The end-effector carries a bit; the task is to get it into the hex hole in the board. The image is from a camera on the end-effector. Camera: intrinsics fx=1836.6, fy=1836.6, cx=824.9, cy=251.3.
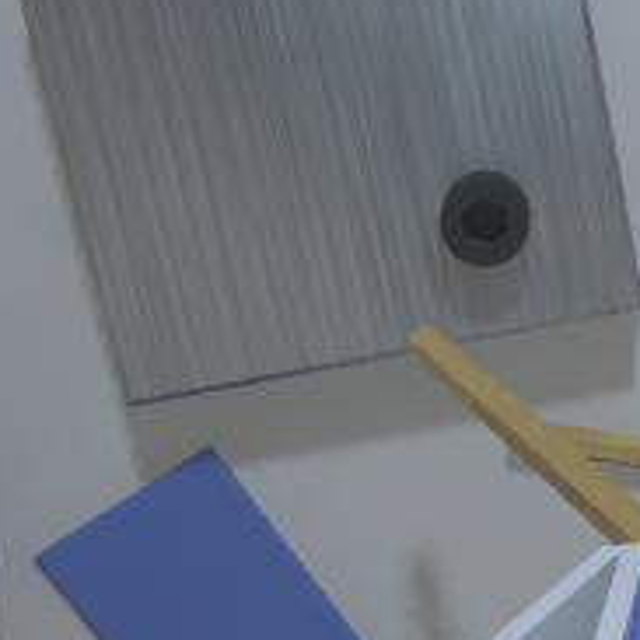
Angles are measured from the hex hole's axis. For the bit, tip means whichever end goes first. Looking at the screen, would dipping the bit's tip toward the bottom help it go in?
Yes

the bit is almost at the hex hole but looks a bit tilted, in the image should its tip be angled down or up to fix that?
its tip should be angled down.

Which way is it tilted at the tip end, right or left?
left

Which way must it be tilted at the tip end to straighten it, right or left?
right

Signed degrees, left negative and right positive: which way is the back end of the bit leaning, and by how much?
+20°

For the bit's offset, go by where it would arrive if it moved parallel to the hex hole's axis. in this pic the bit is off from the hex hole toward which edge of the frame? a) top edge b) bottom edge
b

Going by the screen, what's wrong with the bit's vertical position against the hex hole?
It's low

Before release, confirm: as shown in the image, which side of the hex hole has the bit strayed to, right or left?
Left

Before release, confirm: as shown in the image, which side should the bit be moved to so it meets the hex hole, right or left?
Right

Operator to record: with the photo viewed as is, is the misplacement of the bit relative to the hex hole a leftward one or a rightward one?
Leftward
